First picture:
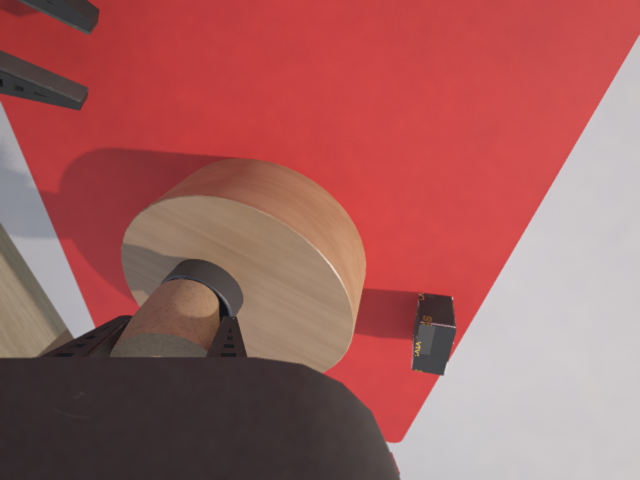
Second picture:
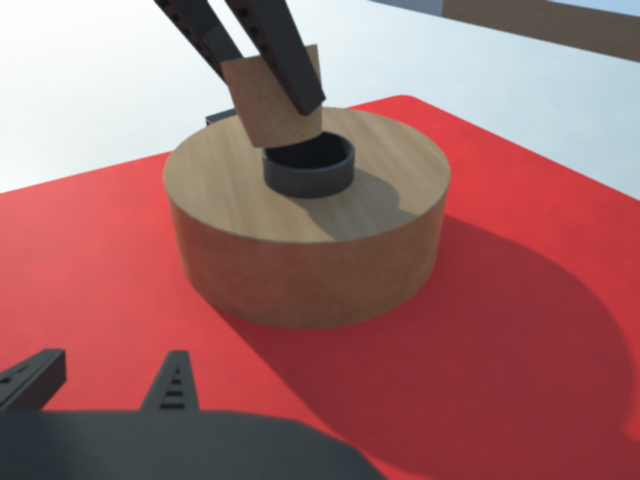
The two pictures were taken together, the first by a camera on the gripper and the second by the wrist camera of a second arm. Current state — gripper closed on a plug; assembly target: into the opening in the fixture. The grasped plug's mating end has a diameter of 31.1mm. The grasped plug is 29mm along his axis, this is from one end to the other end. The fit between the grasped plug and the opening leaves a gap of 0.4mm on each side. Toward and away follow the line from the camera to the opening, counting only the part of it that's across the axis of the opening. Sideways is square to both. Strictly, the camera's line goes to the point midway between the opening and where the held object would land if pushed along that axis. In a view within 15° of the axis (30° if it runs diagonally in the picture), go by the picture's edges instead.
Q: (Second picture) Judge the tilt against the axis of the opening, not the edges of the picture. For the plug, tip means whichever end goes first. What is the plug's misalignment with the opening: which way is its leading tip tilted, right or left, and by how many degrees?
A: Right, 10 degrees
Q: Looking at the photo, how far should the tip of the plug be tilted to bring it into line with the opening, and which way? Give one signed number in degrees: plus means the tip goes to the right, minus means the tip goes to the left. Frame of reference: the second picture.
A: -10°
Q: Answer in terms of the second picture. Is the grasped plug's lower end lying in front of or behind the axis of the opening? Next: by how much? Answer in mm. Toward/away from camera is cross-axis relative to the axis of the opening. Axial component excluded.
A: in front, 3.7 mm
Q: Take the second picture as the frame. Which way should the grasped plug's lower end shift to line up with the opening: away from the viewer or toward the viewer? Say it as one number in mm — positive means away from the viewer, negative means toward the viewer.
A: 3.7
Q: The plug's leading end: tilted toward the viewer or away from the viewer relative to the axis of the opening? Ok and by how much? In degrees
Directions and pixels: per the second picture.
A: toward, 14 degrees
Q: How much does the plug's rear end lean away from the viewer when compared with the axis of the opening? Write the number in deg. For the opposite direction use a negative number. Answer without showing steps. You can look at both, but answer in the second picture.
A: 14
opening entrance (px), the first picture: (195, 306)
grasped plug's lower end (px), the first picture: (186, 302)
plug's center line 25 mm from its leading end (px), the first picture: (167, 356)
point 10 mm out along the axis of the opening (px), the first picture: (181, 324)
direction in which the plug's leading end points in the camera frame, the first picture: [-0.07, -0.57, 0.82]
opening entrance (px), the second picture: (308, 148)
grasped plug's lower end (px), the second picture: (287, 138)
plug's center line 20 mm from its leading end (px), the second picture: (274, 80)
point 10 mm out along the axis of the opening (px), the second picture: (308, 122)
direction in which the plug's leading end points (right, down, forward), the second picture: [0.18, 0.91, 0.38]
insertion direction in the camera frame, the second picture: [-0.01, 0.80, 0.59]
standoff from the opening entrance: 5.9 mm
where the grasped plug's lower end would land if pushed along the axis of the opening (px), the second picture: (287, 153)
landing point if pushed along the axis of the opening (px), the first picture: (194, 292)
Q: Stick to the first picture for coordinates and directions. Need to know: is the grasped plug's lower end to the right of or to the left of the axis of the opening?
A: left
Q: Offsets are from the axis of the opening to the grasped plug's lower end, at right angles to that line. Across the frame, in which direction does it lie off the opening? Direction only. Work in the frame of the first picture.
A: left
